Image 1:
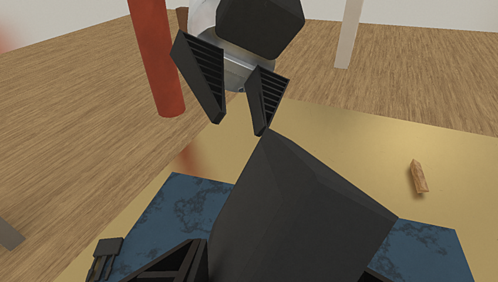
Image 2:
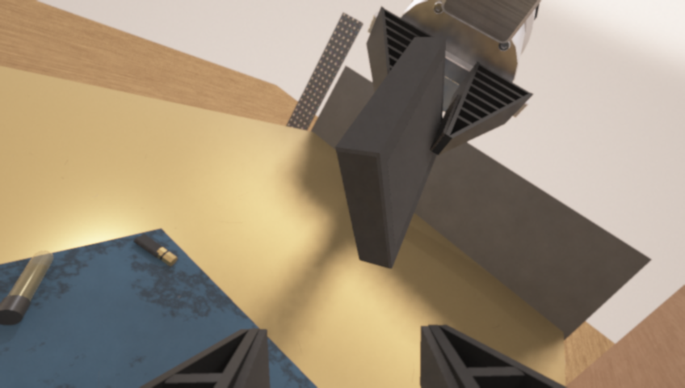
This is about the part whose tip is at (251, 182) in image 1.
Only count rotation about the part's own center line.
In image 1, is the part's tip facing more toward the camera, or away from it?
Away

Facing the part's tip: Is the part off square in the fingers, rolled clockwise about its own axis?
No

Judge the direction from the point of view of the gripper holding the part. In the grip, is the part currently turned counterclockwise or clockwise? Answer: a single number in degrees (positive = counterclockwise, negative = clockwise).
-29

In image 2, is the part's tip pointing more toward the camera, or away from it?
Toward
